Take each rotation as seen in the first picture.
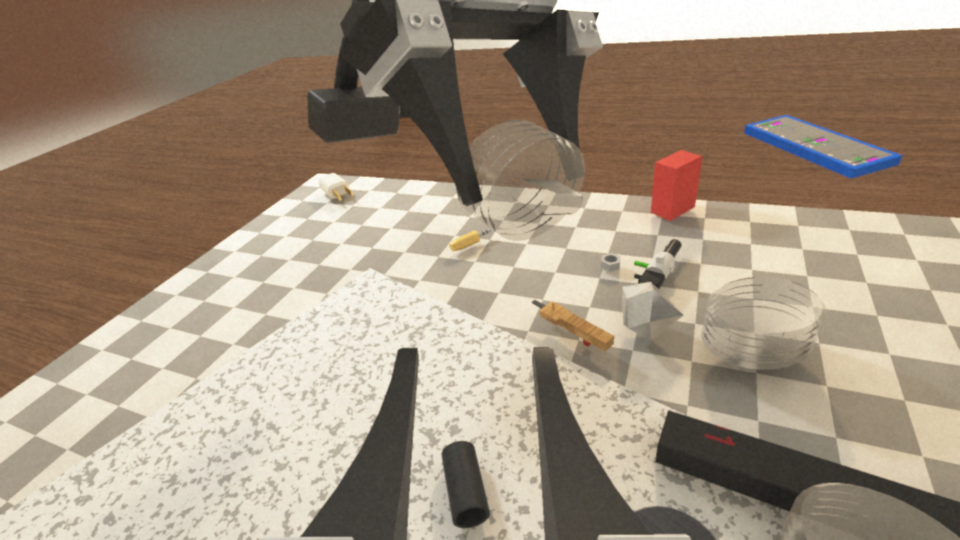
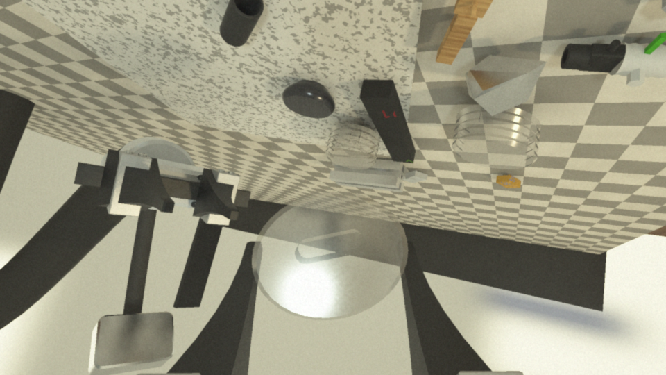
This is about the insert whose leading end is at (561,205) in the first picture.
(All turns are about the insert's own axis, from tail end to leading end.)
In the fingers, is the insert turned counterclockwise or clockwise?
clockwise

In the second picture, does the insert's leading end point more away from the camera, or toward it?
away

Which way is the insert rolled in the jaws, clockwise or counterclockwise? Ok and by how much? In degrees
clockwise, 12°
